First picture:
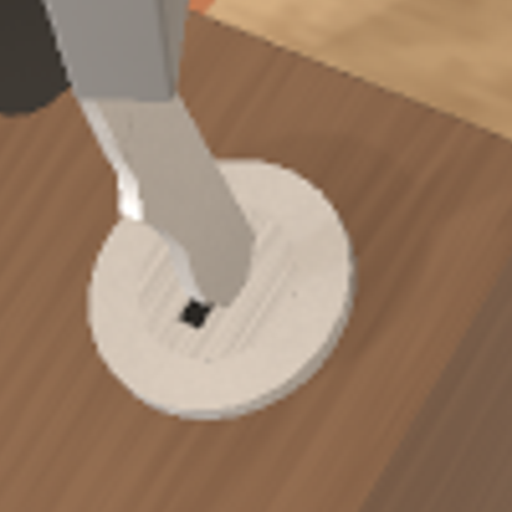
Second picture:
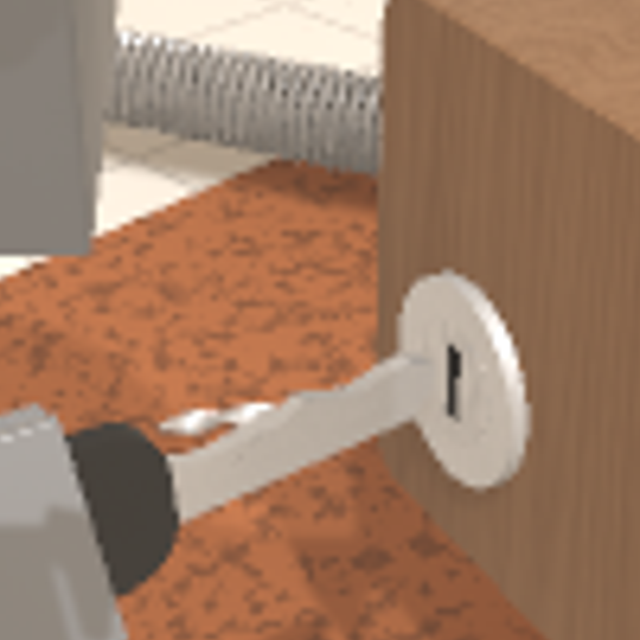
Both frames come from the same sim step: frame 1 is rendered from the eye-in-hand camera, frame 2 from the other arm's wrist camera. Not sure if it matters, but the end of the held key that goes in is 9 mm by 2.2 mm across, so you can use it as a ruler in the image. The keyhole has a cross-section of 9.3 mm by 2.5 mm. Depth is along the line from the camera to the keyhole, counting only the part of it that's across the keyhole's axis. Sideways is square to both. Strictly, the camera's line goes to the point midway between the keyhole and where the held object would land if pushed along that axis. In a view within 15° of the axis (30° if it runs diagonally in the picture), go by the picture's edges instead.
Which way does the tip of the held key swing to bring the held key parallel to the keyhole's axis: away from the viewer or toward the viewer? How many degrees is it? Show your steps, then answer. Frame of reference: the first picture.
Tip at (227, 290)
20 mm back along its center line: (146, 154)
If it were straight, that would be at (145, 181)
The difference has a component of 21.8 px away from the viewer
At about 10.36 px/mm, that's 21.8 / 10.36 = 2.1 mm
Its tail end leans asin(2.1 / 20) = 6° that way, so its tip points toward the viewer
=> away, 6 degrees
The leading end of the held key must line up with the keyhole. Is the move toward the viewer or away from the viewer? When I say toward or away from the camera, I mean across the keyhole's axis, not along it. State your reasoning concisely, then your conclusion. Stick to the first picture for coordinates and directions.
The first picture: tip at (227, 290), keyhole at (216, 281)
The second picture: tip at (429, 370), keyhole at (453, 382)
Let g be the gap along the axis, d the offset away from the first picture's camera, and s the offset to the right in the first picture
s ≈ 0.3 mm
In the first picture it looks -1.2 mm out along the axis: 0.54 g + 0.84 d = -1.2
In the second picture it looks 2.2 mm out along the axis: 0.89 g - 0.23 d + 0.39 s = 2.2
Solving: g = 1.7 mm, d = -2.5 mm
=> away
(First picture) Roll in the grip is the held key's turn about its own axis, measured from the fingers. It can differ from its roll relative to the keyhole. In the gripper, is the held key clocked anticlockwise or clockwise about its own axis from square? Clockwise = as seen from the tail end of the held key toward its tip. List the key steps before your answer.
Across its tip, its midline runs from (219, 302) to (236, 278)
Square in the fingers, that would run from (226, 303) to (229, 277)
So it's rolled about 32° clockwise
=> clockwise
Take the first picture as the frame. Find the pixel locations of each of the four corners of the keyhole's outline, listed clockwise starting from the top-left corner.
(232, 233), (255, 243), (199, 330), (177, 319)
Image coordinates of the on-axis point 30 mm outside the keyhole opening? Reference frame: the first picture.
(85, 108)
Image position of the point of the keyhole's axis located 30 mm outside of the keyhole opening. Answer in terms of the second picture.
(209, 453)
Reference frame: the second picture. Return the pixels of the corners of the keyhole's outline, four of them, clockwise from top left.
(449, 342), (460, 352), (457, 422), (446, 412)
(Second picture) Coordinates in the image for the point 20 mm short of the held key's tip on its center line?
(276, 438)
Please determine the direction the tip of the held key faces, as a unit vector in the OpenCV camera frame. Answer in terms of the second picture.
[0.83, -0.34, 0.44]
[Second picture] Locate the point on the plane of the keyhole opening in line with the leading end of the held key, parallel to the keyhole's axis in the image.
(442, 367)
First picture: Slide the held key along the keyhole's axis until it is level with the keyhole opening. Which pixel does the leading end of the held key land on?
(234, 299)
